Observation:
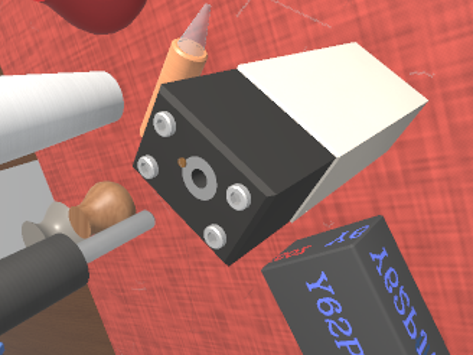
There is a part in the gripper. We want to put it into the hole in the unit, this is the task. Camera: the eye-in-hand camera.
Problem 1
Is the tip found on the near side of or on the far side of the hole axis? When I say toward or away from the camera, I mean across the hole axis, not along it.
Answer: Far side
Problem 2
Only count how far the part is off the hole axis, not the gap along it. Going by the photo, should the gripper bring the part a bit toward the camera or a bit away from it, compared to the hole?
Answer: A bit toward the camera, 10.9 mm.
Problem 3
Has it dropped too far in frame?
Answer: Yes
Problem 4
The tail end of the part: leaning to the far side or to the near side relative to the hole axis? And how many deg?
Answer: Near side, 1.0°
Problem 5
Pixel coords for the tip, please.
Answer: x=150, y=218
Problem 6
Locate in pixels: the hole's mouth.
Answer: x=199, y=178
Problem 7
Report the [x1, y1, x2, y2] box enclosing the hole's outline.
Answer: [191, 168, 207, 188]
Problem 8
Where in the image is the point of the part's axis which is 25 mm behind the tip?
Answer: x=29, y=281
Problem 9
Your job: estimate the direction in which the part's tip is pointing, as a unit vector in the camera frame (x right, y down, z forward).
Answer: [0.53, -0.32, 0.79]
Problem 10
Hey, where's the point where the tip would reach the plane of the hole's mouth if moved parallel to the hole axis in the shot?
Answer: x=175, y=205
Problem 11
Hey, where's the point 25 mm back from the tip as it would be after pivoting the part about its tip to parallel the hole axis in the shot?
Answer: x=27, y=279
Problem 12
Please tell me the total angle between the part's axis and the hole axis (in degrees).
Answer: 1.3°
